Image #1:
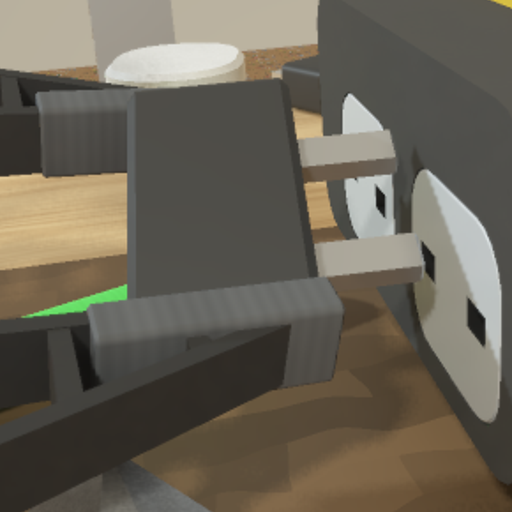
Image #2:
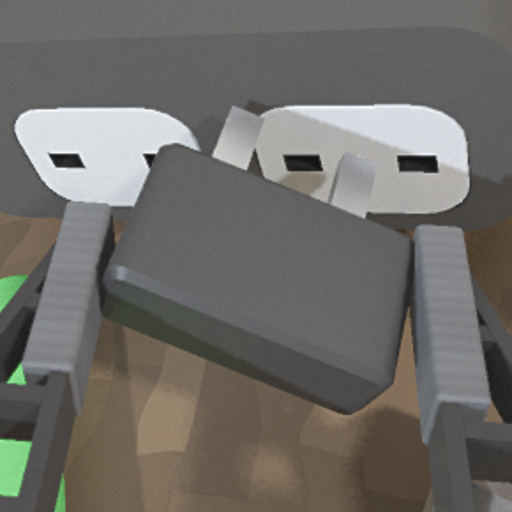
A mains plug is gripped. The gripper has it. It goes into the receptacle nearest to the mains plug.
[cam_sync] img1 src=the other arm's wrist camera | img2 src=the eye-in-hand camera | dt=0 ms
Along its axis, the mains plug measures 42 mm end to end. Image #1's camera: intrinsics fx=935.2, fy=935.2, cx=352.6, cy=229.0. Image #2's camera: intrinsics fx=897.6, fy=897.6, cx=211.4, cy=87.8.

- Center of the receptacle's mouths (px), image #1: [450, 290]
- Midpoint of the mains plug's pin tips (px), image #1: [407, 201]
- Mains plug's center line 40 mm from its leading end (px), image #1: [151, 229]
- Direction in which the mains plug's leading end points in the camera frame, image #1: [0.99, -0.11, 0.10]
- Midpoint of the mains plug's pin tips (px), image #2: [302, 138]
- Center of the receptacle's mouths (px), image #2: [359, 163]
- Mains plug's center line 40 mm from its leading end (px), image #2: [239, 337]
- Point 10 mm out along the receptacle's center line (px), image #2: [353, 205]
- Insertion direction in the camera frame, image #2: [0.21, -0.72, 0.66]
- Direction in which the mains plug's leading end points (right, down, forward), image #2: [0.30, -0.74, 0.60]
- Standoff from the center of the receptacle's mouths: 0.4 cm
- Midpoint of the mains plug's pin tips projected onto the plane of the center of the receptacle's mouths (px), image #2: [305, 121]
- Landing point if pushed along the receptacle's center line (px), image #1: [433, 198]
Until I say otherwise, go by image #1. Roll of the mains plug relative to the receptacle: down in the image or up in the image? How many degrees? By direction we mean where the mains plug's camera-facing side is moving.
Down, 28°
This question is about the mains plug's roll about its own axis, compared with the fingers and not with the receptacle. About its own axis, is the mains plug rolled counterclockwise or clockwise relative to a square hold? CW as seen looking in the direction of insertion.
Clockwise
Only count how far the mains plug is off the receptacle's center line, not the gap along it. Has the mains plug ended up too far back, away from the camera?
Yes
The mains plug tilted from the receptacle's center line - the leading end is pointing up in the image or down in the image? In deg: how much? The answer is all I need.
Down, 1°
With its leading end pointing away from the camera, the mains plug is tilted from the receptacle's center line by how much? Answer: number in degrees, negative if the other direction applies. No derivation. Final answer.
-6
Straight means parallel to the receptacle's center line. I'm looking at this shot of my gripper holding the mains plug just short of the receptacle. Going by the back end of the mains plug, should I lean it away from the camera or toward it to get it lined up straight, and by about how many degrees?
Toward the camera, 6°
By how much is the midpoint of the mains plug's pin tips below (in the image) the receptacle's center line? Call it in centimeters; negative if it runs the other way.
-1.5
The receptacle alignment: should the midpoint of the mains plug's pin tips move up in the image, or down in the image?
Down
